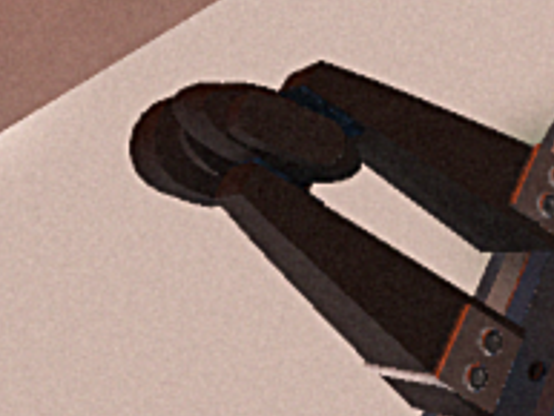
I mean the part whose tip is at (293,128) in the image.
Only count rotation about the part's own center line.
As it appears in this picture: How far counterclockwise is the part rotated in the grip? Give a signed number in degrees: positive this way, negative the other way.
12
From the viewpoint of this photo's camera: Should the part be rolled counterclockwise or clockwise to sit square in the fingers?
Clockwise
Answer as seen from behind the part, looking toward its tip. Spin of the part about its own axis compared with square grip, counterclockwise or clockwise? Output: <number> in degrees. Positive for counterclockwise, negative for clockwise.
-12
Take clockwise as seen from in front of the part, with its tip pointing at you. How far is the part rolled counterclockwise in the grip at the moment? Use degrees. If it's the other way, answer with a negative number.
12
